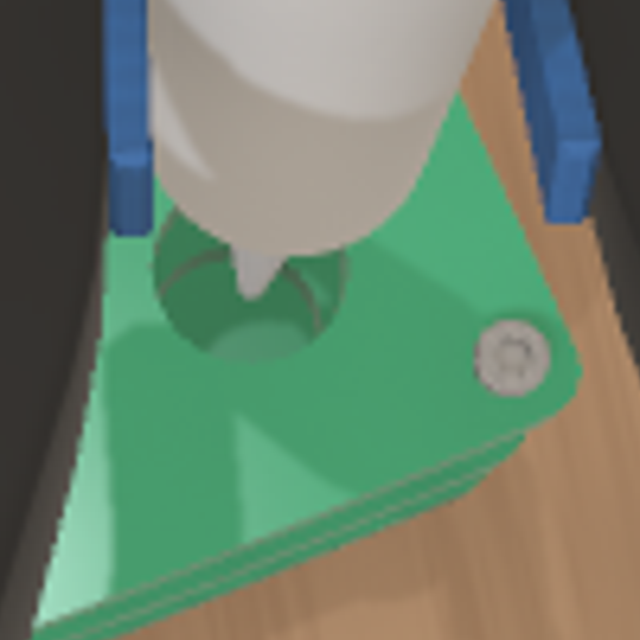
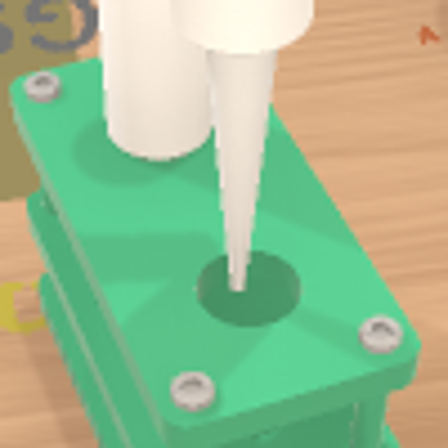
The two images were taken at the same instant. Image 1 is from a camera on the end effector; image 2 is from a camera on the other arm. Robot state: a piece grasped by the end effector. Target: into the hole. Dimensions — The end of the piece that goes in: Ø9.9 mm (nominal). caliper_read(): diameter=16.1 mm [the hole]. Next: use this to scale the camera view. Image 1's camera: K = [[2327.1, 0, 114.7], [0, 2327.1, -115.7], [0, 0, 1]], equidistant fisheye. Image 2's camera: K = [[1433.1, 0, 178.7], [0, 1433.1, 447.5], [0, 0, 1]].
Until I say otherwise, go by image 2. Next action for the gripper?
It's lined up and straight, so guide it straight in.
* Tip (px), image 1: (251, 286)
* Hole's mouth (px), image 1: (250, 266)
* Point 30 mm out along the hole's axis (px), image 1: (272, 171)
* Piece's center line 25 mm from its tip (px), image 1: (267, 212)
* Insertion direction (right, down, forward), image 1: [0.01, 0.38, 0.93]
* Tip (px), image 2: (237, 287)
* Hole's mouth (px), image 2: (248, 287)
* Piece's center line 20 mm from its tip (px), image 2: (239, 187)
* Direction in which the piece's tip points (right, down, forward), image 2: [0.02, 0.61, 0.79]
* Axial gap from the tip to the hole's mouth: 0 mm
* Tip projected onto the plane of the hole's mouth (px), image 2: (237, 288)
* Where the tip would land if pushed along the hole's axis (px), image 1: (251, 287)
